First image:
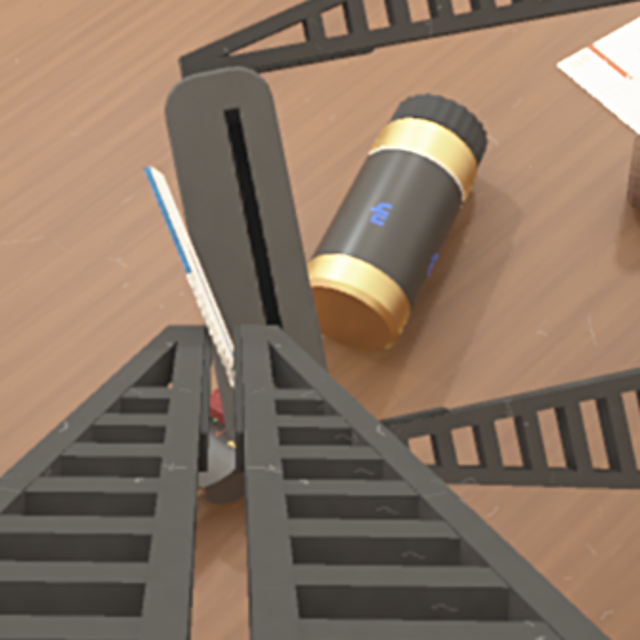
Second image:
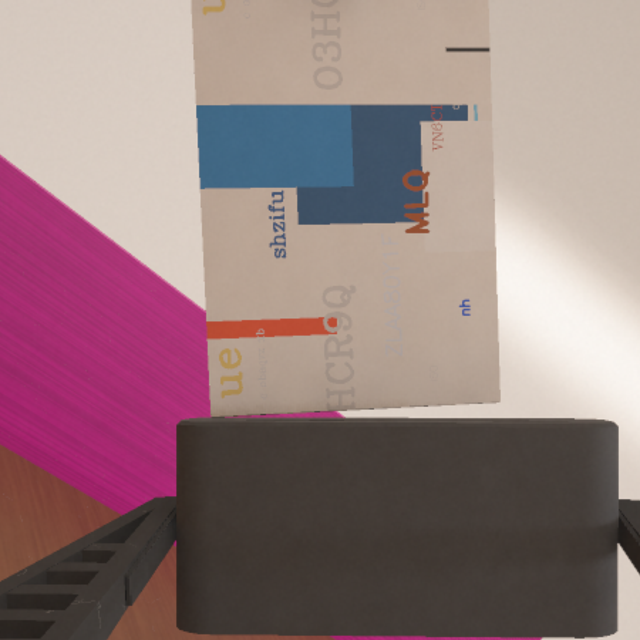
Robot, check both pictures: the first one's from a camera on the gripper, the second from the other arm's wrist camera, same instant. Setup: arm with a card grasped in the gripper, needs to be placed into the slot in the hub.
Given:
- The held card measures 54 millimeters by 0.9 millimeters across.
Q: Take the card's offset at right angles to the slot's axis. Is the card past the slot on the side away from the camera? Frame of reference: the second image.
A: Yes

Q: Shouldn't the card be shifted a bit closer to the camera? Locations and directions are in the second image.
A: Yes

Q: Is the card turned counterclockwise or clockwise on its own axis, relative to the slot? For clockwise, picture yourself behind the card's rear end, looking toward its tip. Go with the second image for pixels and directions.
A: counterclockwise

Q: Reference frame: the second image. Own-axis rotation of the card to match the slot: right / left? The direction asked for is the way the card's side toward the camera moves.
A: left

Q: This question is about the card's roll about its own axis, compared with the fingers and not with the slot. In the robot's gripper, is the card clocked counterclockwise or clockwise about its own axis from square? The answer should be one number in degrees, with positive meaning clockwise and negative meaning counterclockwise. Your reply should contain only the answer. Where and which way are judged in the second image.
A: -23

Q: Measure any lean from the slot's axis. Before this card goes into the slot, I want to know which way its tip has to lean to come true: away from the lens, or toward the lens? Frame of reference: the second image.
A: Toward the lens

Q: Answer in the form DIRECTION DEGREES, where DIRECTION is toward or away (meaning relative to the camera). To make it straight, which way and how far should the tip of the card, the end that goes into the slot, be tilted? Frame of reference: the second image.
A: toward 3

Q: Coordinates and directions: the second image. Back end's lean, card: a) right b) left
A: b

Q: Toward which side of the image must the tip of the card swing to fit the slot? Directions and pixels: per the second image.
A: Left

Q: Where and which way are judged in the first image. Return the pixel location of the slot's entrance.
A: x=259, y=250

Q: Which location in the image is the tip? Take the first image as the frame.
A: x=213, y=305

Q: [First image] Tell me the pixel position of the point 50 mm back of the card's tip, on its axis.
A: x=219, y=332

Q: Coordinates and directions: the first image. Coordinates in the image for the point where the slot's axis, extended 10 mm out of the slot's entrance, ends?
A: x=258, y=251

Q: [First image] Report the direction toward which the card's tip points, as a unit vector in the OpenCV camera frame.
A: [-0.01, 0.01, 1.00]

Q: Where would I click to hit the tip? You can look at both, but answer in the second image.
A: x=358, y=409

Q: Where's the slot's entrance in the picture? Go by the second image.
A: x=406, y=420

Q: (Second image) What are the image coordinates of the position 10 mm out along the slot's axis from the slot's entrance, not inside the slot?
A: x=406, y=363

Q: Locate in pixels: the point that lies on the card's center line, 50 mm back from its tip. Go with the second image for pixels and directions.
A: x=348, y=135

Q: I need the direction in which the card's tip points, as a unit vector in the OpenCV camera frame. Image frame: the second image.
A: [0.04, 1.00, 0.06]

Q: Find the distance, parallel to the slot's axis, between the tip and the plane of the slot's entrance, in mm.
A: 1 mm

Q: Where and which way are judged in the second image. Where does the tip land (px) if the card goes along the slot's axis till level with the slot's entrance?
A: x=358, y=417

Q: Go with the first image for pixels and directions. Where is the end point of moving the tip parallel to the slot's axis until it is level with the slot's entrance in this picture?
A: x=214, y=305
